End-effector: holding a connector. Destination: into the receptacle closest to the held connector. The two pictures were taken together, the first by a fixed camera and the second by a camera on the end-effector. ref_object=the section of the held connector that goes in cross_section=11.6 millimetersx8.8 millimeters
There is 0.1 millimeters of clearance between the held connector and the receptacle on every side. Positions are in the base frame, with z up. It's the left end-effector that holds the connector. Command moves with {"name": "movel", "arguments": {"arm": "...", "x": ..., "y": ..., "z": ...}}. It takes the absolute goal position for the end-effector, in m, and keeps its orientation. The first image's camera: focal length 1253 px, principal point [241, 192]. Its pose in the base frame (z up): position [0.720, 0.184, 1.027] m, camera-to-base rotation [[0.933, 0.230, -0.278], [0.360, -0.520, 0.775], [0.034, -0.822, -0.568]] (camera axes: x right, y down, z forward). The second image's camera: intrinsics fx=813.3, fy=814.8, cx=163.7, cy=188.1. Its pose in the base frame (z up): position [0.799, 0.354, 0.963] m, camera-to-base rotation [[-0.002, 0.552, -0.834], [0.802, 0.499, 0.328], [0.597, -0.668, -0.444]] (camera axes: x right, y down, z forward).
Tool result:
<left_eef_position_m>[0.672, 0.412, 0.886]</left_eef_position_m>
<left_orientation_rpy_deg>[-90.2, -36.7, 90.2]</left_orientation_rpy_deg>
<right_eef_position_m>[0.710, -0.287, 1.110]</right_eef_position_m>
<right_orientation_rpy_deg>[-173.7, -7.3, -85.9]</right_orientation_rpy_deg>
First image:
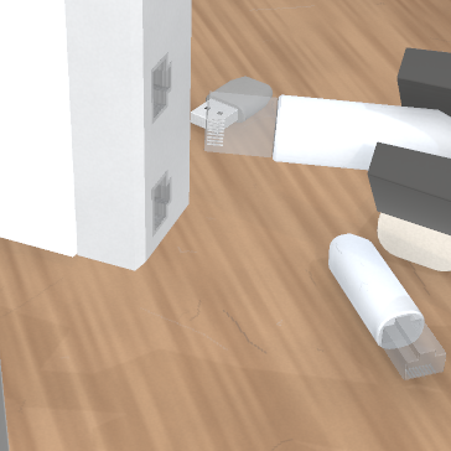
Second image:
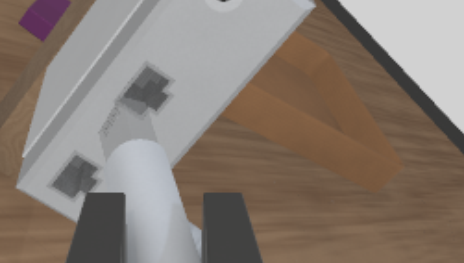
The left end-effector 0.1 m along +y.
{"name": "movel", "arguments": {"arm": "left", "x": 0.672, "y": 0.512, "z": 0.886}}
